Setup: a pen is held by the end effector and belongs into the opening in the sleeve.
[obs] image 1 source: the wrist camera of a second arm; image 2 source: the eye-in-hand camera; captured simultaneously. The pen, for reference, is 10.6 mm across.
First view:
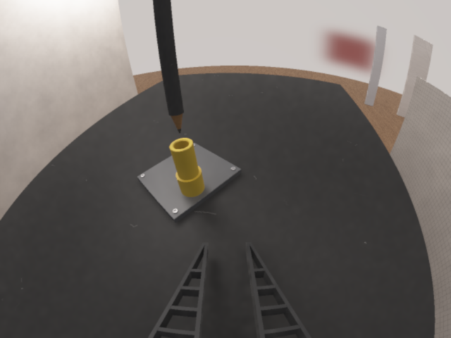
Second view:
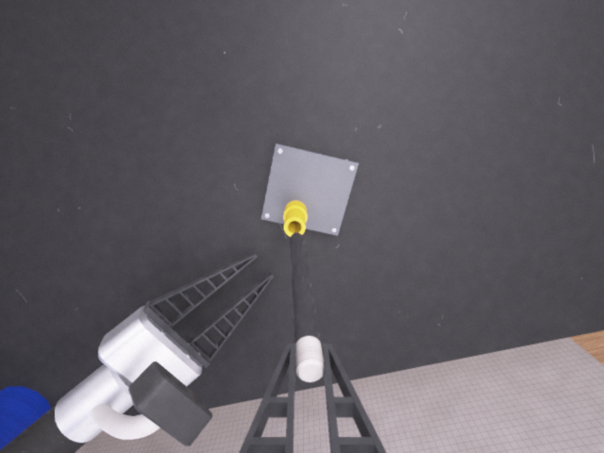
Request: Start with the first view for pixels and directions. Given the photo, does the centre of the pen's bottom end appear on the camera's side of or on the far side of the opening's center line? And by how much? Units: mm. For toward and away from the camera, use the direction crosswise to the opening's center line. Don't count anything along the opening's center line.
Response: Far side, 0.8 mm
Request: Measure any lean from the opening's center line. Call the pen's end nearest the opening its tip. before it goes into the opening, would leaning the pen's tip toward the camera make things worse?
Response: yes
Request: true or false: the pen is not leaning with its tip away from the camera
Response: true
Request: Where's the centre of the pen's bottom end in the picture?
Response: (179, 132)
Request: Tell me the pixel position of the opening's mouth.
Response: (181, 144)
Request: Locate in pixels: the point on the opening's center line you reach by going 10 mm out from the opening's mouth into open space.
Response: (178, 132)
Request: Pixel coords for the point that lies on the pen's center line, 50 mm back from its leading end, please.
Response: (168, 63)
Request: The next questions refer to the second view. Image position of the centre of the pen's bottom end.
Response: (296, 231)
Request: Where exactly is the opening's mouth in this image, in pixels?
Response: (294, 227)
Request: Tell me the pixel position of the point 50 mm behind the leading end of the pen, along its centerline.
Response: (298, 258)
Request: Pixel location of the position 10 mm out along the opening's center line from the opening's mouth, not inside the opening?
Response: (294, 232)
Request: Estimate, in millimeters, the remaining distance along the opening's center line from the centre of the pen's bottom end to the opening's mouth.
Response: 9.0 mm
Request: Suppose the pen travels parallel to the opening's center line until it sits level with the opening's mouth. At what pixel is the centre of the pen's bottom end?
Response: (296, 227)
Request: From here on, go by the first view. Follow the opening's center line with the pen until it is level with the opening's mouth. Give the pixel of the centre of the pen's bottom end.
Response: (182, 143)
